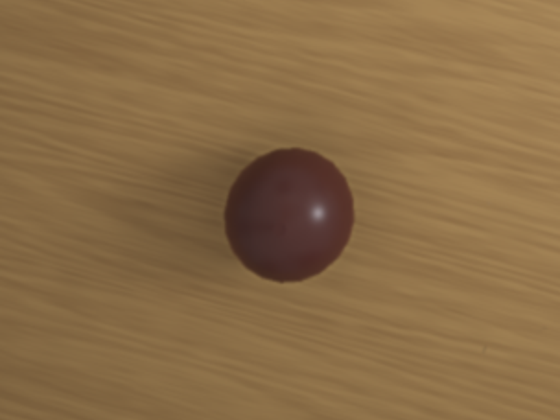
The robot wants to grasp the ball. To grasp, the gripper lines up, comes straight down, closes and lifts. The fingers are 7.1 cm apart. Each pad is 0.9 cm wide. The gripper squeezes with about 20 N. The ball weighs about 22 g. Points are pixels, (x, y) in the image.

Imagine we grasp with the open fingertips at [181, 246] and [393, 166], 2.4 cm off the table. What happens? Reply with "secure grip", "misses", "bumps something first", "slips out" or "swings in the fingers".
secure grip
